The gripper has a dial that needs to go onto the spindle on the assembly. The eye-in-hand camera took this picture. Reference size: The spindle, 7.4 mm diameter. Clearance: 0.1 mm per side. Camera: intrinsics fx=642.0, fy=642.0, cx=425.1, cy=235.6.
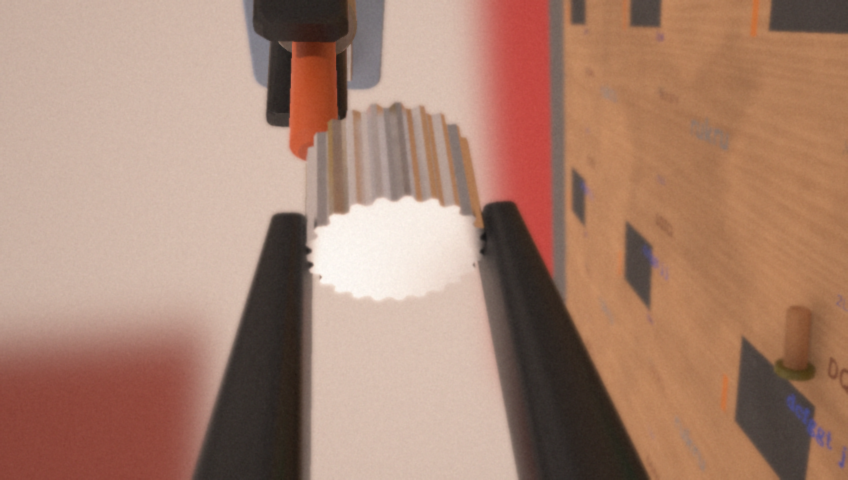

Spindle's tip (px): (313, 152)
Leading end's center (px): (389, 163)
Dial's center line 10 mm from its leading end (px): (393, 216)
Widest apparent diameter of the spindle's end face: 31 px
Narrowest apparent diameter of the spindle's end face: 21 px
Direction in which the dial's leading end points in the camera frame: [-0.10, -0.81, 0.58]
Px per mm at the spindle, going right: 6.7
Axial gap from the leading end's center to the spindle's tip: 3 mm
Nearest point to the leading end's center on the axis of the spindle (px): (313, 165)
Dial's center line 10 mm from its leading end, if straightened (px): (393, 216)
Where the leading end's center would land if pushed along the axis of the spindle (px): (387, 150)
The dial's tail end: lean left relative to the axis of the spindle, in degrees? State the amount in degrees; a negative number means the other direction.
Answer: 0
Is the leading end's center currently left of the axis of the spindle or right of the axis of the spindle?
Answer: Right
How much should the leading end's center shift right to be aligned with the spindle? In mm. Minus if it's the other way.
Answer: -11
